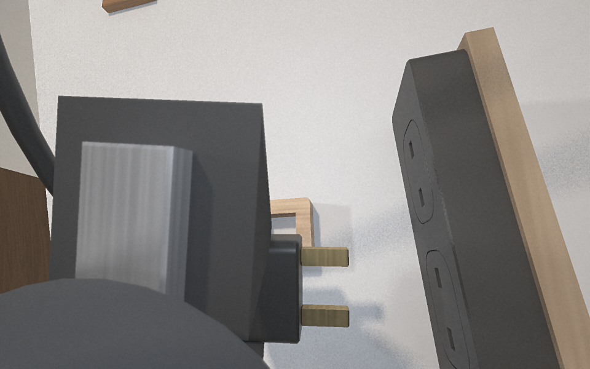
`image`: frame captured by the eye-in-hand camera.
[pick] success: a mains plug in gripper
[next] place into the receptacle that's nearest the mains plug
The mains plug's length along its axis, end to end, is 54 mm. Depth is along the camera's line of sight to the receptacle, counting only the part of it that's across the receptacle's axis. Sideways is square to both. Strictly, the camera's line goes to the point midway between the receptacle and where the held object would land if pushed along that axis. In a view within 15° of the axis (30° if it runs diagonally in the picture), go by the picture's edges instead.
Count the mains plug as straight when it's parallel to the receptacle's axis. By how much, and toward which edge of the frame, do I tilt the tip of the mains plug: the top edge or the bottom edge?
5° toward the top edge
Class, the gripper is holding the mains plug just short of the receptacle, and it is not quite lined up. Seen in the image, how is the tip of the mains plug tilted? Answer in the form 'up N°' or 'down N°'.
down 5°
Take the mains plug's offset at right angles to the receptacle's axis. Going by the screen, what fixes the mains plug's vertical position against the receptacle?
Bring it lower
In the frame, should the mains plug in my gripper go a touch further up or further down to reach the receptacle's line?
down
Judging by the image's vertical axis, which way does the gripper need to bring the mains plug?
Down
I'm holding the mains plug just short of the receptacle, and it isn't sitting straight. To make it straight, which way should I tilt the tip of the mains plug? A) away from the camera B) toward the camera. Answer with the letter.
B
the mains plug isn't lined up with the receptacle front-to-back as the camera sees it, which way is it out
forward, toward the camera
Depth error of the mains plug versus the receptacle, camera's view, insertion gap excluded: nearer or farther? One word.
nearer
